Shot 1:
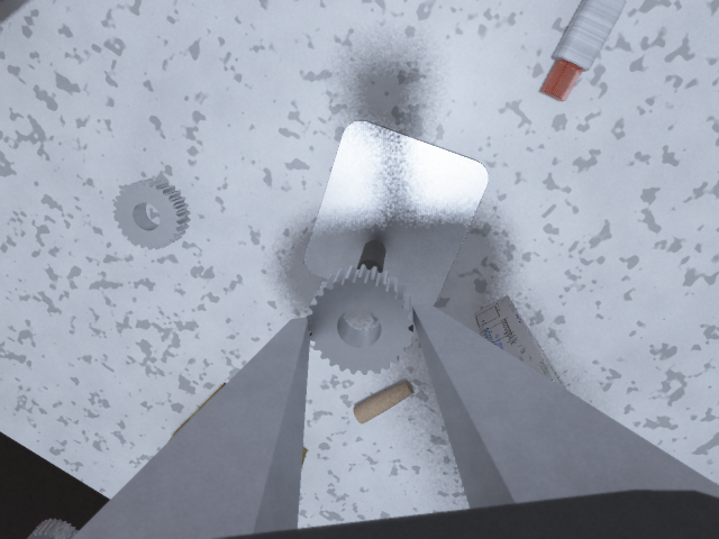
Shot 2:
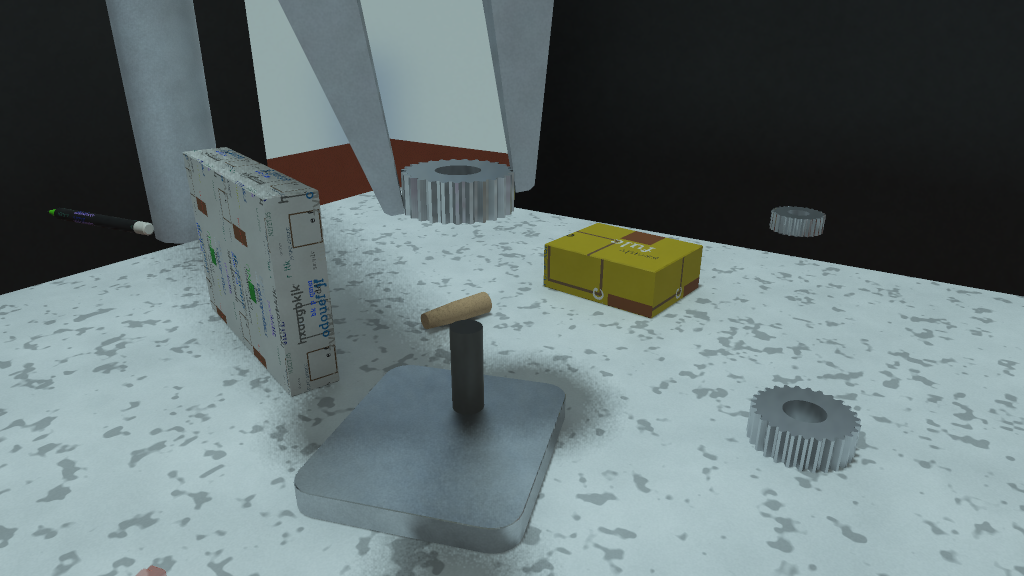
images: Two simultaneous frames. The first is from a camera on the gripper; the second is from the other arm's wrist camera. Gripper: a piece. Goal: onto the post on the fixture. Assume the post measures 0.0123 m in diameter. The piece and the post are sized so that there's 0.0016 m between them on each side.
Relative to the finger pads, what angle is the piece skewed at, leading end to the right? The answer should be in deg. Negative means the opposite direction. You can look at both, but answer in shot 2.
-9.0

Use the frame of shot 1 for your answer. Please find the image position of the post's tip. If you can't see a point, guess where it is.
[369, 272]

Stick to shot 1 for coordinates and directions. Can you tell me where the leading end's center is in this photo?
[363, 312]

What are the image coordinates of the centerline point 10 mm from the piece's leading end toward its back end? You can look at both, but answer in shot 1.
[360, 323]

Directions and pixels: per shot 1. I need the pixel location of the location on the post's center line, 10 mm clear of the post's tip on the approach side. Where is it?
[367, 279]

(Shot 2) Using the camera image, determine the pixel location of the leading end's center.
[458, 208]

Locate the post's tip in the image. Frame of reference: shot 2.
[466, 326]

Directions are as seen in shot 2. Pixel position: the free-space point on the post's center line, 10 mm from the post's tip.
[465, 301]

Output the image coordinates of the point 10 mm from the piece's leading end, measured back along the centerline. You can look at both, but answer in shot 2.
[458, 180]

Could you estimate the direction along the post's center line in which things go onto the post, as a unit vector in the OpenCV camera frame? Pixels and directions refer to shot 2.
[0.00, 0.93, 0.38]

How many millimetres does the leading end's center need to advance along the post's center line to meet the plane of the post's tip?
44.9 mm

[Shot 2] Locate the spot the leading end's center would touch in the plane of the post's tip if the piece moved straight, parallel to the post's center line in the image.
[462, 326]

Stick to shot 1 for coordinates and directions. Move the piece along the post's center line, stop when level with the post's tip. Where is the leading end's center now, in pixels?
[372, 272]

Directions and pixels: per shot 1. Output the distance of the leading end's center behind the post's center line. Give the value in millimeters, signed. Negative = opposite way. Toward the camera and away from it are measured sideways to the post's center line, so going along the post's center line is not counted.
-0.4

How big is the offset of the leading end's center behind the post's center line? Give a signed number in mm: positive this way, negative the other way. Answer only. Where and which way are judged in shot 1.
-0.4

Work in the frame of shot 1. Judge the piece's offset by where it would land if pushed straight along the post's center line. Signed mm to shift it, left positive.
1.3 mm

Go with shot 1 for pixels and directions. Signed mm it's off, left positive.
-1.3 mm

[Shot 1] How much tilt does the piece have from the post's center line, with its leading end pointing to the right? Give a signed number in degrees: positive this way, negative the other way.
0.5
